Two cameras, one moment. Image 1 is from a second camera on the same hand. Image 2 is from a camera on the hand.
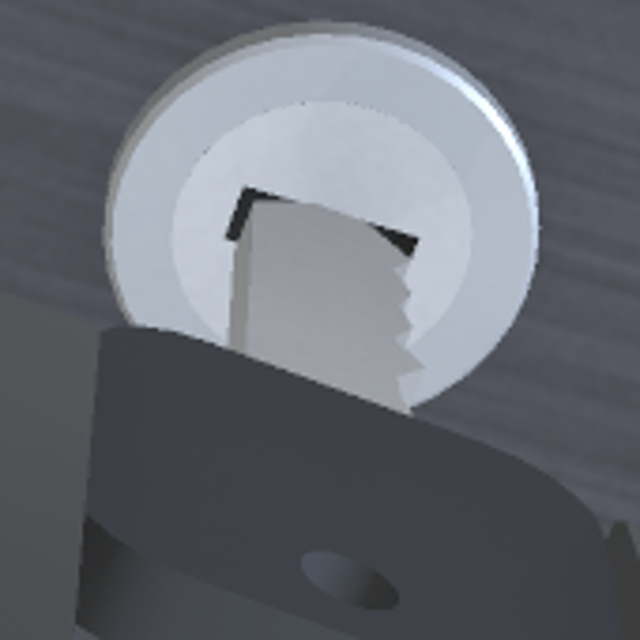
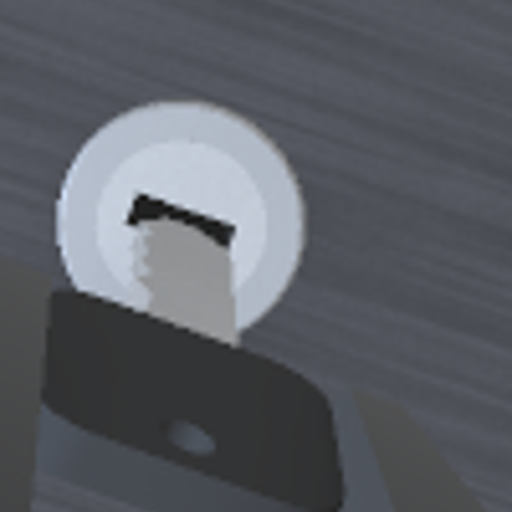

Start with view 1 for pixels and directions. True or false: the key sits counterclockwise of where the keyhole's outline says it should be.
False.
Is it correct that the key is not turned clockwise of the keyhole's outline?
No
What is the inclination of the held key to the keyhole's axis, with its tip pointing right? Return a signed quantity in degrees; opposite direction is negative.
1
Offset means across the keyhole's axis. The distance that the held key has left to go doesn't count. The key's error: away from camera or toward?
Toward the camera.
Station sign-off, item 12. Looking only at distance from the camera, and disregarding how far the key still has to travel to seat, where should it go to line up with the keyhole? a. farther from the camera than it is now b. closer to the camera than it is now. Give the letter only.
a
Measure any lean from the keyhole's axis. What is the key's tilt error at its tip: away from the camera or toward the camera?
The tip is off by 7° away from the camera.
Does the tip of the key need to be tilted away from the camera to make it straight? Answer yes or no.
no
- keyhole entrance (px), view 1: (321, 237)
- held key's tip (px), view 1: (329, 236)
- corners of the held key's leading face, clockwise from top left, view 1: (314, 202), (365, 221), (344, 271), (294, 252)
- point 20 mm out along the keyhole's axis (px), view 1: (337, 447)
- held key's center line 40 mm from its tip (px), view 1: (331, 600)
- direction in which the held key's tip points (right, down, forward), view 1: [0.03, -0.19, 0.98]
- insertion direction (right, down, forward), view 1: [-0.01, -0.31, 0.95]
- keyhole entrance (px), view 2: (181, 225)
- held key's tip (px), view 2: (176, 237)
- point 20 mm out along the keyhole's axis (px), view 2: (172, 283)
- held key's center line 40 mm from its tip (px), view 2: (176, 447)
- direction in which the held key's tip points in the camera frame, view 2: [0.03, -0.19, 0.98]
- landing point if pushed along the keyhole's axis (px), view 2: (177, 233)
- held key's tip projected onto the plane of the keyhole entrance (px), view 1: (328, 224)
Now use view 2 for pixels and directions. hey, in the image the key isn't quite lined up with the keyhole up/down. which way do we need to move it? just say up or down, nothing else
up
